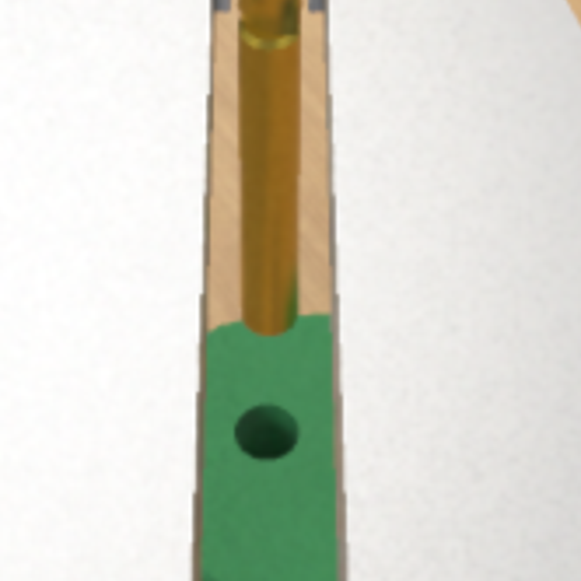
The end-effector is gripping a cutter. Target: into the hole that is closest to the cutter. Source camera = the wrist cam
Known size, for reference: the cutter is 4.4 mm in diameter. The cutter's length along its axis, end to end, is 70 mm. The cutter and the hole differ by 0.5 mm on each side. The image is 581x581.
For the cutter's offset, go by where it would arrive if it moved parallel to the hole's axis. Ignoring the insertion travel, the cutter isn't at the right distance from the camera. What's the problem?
It's too close to the camera.
